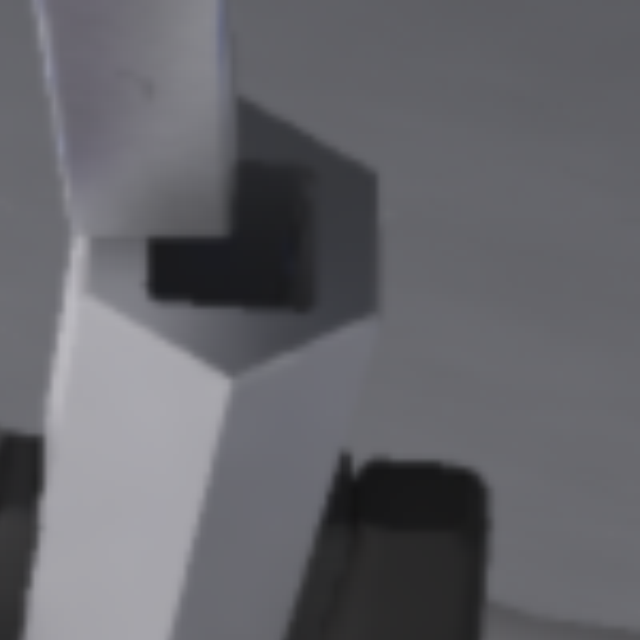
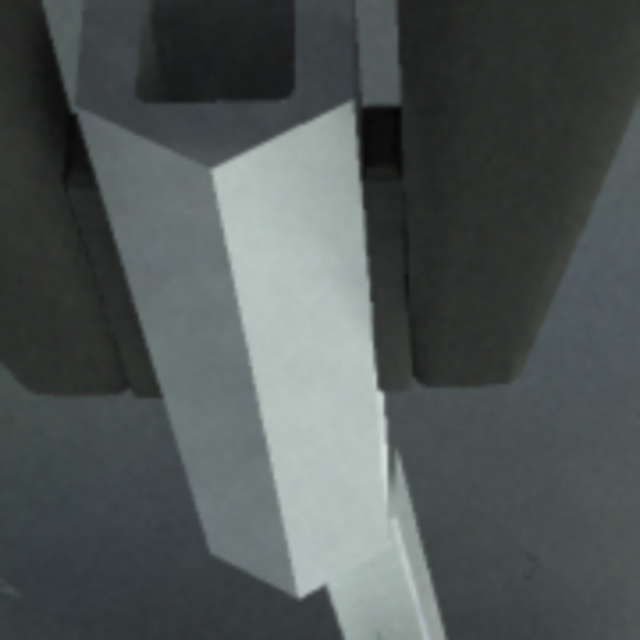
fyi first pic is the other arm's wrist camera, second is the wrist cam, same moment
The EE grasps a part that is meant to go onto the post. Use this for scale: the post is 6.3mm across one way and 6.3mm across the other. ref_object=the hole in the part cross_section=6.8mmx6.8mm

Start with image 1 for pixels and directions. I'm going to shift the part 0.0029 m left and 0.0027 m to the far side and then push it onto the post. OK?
No. Tilt the part's tail end 8.0 degrees right and 10.3 degrees to the far side, pivoting on its leading end. Then make that move, and guide it straight on.

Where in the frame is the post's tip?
(154, 160)

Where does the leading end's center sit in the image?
(233, 232)

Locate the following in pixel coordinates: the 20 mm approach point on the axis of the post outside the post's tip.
(169, 325)

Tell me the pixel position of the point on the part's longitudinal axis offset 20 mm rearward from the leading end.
(180, 466)

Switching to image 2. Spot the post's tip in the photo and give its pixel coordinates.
(351, 484)

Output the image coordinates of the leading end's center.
(300, 505)

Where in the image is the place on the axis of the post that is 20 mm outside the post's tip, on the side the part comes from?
(294, 292)

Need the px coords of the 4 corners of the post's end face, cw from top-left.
(307, 451), (397, 443), (396, 519), (303, 527)

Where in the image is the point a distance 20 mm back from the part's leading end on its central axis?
(275, 363)

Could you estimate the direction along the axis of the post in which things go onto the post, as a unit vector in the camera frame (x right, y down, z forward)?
[0.13, 0.61, 0.78]

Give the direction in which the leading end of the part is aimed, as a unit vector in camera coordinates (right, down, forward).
[0.00, 0.46, 0.89]

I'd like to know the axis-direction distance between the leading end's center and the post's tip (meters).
0.0014

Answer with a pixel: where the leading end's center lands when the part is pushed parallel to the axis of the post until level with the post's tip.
(304, 517)

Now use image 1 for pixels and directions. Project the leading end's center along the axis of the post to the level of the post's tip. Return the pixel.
(232, 219)

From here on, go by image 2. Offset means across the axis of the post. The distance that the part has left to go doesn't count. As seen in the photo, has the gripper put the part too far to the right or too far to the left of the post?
It has put it too far to the left.

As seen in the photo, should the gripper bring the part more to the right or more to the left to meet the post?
It should bring it more to the right.

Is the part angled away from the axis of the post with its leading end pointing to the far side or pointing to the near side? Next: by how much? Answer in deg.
12.4 degrees to the far side

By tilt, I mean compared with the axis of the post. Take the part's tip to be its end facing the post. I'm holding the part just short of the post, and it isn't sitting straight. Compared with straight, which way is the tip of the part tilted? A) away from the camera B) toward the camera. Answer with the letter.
A

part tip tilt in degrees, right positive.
-3.8

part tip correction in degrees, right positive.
3.8
